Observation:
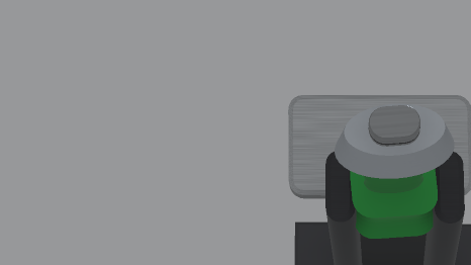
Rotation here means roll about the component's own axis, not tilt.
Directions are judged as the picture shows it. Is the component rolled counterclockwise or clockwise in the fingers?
Counterclockwise
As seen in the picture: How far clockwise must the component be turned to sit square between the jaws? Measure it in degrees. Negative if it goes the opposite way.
5
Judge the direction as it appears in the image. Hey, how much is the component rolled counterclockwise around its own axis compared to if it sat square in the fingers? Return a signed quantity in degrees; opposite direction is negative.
5
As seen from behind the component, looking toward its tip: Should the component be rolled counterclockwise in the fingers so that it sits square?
Yes
